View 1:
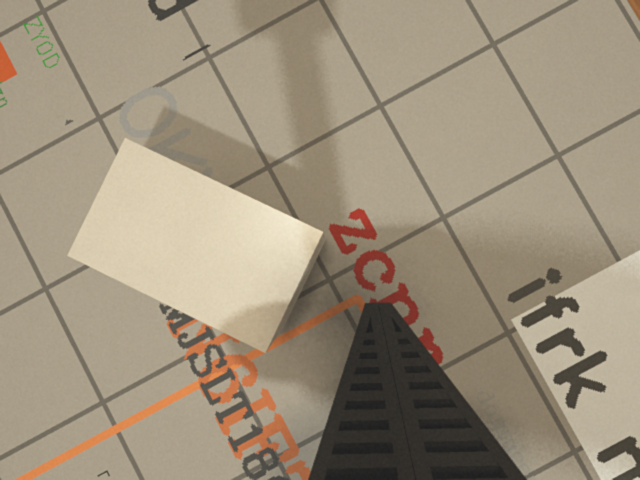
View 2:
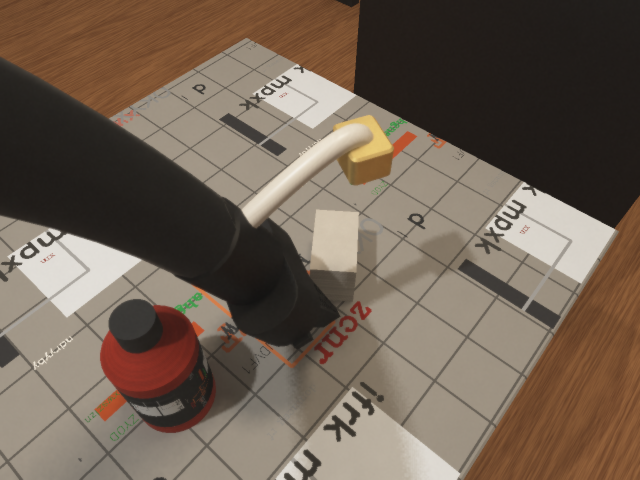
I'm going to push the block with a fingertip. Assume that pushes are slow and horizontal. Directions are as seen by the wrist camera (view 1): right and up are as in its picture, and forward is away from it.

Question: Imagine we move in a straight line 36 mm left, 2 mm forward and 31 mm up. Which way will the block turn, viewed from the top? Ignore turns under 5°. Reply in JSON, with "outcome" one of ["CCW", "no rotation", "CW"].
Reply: {"outcome": "CCW"}

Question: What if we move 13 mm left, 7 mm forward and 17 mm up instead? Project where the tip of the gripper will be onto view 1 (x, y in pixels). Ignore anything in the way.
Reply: (340, 272)

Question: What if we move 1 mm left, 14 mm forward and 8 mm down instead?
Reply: (369, 338)

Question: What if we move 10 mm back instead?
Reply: (381, 328)

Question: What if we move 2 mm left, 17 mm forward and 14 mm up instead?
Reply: (366, 277)

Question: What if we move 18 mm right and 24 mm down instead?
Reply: (428, 390)
